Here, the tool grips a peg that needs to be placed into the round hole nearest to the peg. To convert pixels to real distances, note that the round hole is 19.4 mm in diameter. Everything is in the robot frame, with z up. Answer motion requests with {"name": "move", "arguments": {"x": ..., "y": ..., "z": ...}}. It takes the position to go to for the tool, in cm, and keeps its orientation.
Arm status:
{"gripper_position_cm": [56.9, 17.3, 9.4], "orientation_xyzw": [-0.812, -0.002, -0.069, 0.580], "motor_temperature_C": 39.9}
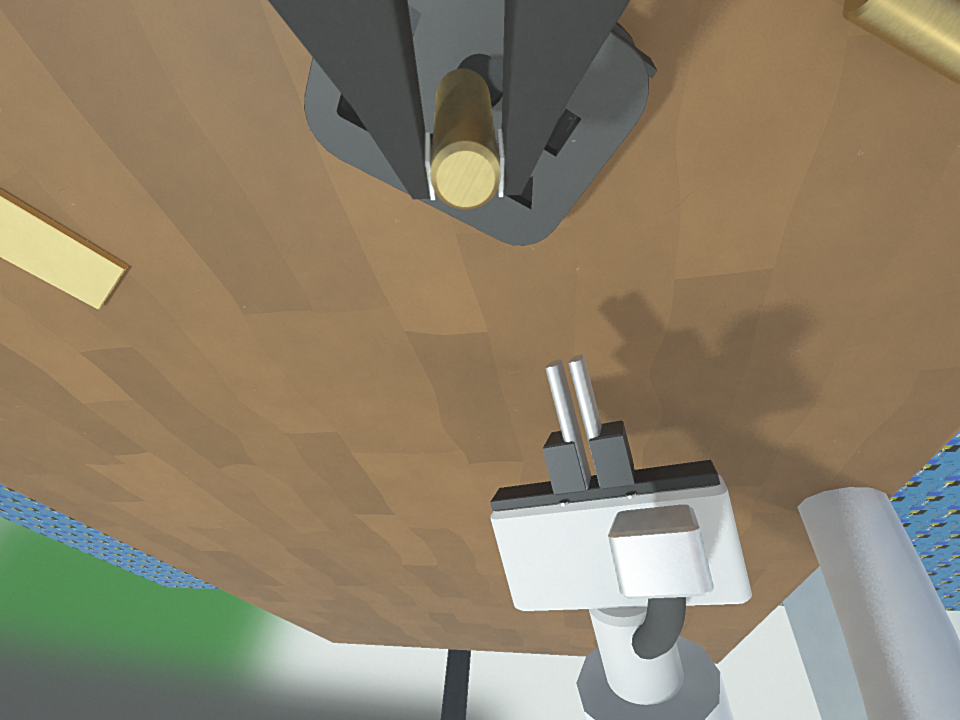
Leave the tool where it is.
{"name": "move", "arguments": {"x": 56.9, "y": 17.3, "z": 9.4}}
